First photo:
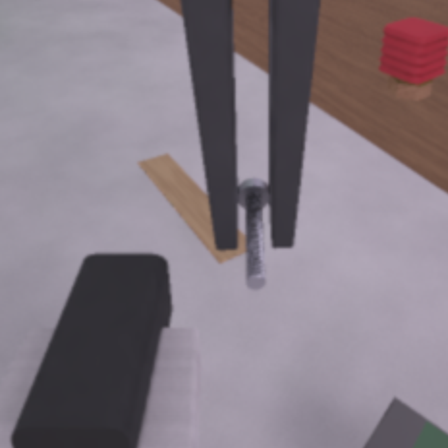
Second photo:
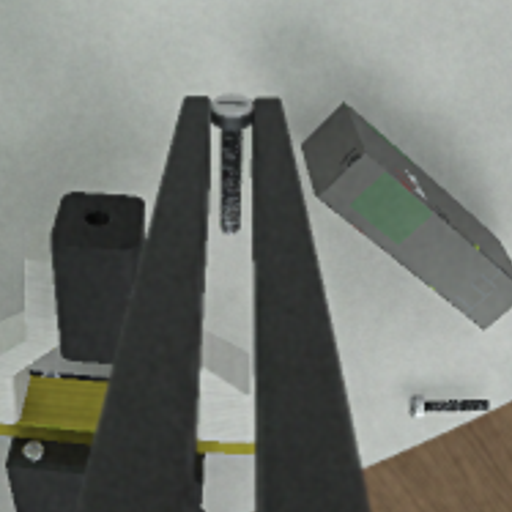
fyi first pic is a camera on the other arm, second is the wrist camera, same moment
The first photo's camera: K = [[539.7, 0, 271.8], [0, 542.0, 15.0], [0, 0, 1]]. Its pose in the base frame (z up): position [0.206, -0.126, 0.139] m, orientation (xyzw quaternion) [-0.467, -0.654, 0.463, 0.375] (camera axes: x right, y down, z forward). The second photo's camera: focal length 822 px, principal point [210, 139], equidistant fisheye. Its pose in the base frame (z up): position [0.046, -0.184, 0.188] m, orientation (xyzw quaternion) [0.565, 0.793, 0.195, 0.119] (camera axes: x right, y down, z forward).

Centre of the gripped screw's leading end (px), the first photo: [255, 283]
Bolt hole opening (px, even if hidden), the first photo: [126, 291]
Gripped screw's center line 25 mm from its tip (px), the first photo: [253, 195]
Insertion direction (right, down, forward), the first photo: [0.00, 0.37, -0.93]
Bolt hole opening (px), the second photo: [97, 215]
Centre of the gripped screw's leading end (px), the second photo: [230, 229]
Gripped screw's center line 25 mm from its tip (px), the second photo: [232, 114]
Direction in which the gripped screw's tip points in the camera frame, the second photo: [0.00, 0.85, 0.53]
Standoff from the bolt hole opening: 0 mm
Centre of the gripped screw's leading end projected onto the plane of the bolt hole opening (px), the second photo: [229, 230]
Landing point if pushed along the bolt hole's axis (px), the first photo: [255, 284]
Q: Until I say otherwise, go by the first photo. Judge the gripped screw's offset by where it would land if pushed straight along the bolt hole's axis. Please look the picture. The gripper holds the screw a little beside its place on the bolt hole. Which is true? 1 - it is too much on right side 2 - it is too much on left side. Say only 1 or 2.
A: 1
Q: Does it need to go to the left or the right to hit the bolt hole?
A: left
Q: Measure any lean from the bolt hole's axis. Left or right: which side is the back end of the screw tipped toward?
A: Left
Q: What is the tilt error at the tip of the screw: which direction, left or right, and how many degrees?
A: Right, 3°
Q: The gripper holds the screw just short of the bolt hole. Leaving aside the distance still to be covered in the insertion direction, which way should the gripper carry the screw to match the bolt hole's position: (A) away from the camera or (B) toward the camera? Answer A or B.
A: A
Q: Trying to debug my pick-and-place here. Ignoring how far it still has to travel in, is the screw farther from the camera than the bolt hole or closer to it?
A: Closer
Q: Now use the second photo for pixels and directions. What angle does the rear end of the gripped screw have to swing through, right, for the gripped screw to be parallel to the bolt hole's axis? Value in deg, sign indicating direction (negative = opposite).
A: 3
